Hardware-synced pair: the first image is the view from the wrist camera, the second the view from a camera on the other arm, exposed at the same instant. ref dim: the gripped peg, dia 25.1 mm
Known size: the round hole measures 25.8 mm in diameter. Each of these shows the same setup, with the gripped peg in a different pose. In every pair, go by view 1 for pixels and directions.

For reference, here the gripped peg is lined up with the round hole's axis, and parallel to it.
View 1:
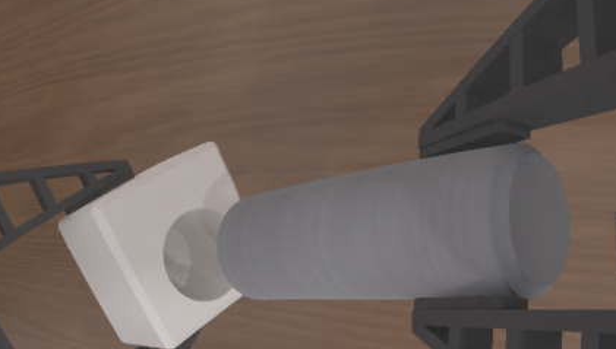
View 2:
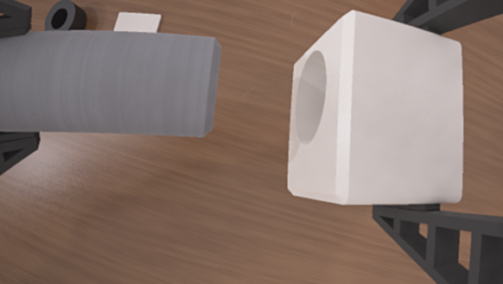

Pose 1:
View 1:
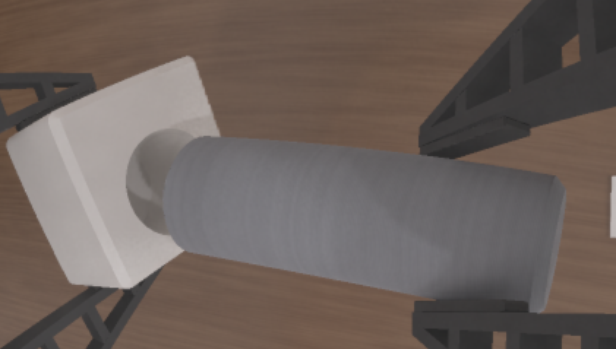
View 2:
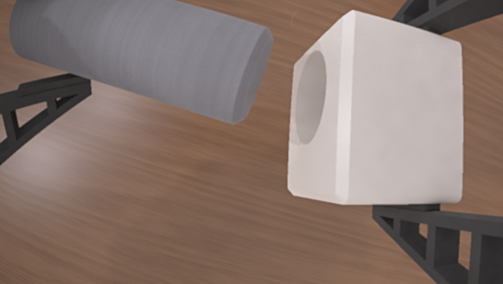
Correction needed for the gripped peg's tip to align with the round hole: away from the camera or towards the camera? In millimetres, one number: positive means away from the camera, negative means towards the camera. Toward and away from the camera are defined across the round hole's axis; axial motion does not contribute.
4.5

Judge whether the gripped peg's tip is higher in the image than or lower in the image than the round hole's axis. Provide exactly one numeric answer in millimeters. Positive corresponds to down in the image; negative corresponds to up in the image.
3.5

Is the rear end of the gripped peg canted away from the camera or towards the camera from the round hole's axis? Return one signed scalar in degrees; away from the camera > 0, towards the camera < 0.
15

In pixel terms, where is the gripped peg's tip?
(195,193)

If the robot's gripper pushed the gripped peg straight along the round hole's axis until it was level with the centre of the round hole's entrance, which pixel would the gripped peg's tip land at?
(158,198)

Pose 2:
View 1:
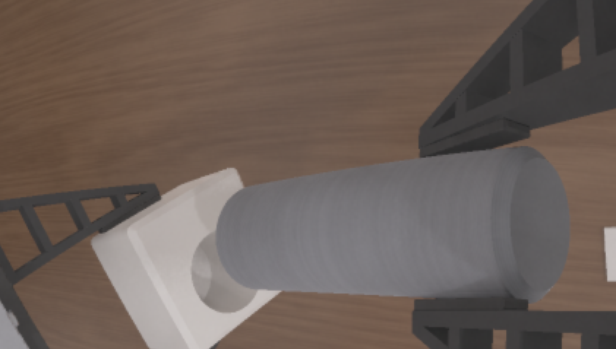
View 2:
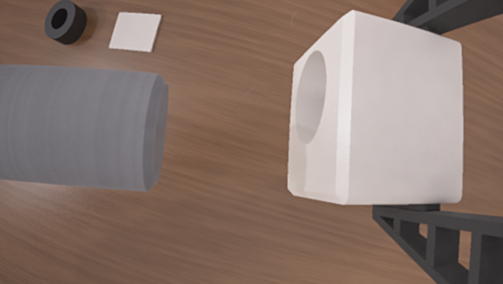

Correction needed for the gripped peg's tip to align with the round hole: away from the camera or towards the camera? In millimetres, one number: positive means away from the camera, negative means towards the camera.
14.4

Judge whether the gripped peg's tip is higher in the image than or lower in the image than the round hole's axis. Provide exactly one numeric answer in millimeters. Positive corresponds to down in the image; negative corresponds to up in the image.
-8.0

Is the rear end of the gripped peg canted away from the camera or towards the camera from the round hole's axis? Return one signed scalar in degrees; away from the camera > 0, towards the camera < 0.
0

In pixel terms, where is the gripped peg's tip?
(255,237)

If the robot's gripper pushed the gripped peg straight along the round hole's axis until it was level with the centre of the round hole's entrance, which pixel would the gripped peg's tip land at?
(183,249)
